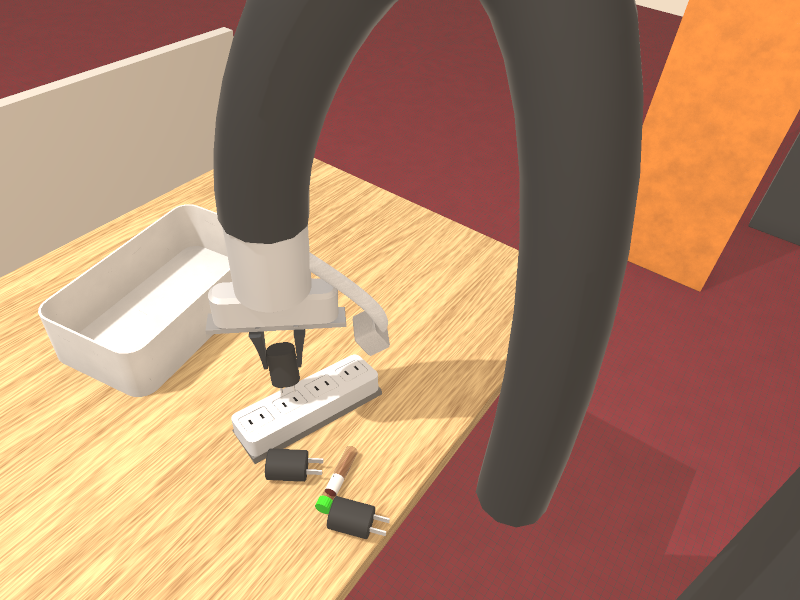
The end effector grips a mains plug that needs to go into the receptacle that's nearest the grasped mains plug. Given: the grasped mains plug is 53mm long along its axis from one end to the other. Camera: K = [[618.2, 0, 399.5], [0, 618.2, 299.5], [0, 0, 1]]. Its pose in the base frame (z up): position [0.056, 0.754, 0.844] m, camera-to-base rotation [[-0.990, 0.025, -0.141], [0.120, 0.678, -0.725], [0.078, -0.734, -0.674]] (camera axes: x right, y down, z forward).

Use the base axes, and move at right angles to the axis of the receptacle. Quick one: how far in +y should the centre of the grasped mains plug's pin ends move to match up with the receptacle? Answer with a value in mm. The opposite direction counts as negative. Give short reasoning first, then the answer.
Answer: Move right ≈ 0.2 mm, along [-0.99, -0.13, 0.05]
Move away from the camera ≈ -0.5 mm, along [0.12, -0.98, -0.12]
y: 0.2 × -0.13 + -0.5 × -0.98 = 0.5 mm
Final answer: 0.5
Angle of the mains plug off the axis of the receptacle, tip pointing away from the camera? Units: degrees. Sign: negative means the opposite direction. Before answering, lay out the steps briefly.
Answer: Tip at (288,392)
50 mm back along its center line: (280,351)
If it were straight, that would be at (282,355)
The difference has a component of 4.7 px away from the camera
At about 0.67 px/mm, that's 4.7 / 0.67 = 7.0 mm
Its back end leans asin(7.0 / 50) = 8° that way, so its tip points toward the camera
Final answer: -8
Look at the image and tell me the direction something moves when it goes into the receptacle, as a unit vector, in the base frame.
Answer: [-0.07, 0.12, -0.99]
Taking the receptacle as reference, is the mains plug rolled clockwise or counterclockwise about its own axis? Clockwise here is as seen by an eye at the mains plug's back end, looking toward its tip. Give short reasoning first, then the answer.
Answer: Across its tip, its midline runs from (281,393) to (295,391)
Matched to the receptacle, that would run from (282,395) to (294,389)
So it's rolled about 31° clockwise
Final answer: clockwise
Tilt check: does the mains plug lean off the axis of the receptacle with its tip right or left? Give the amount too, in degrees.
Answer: right, 1°
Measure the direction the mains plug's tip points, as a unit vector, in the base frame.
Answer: [-0.11, 0.25, -0.96]
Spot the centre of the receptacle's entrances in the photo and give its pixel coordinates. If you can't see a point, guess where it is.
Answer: (289,401)
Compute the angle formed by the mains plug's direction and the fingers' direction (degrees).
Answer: 16°
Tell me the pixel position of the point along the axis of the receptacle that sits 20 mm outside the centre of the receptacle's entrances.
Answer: (287,387)
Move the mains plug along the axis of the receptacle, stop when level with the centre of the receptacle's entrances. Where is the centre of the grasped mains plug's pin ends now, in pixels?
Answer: (289,401)
